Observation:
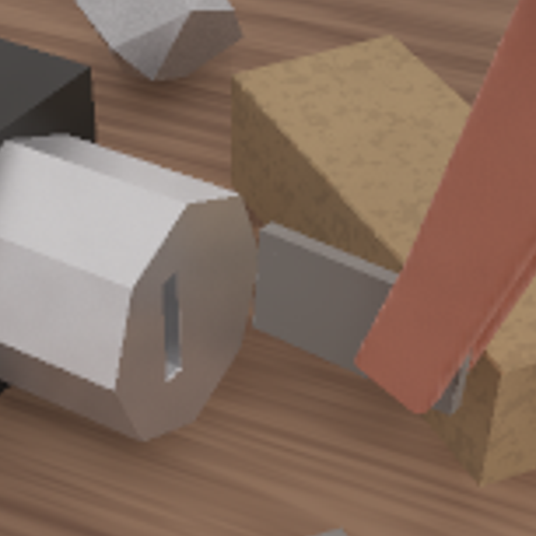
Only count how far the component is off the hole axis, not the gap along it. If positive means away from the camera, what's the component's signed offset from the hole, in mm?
+7.2 mm
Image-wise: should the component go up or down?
Down
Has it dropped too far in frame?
No
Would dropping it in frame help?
Yes
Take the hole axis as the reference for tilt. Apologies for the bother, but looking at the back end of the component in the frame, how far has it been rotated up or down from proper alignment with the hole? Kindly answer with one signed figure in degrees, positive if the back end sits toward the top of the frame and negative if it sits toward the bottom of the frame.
-3°
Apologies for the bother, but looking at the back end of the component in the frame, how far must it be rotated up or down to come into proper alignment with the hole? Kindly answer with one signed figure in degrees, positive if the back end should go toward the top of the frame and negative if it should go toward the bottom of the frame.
+3°
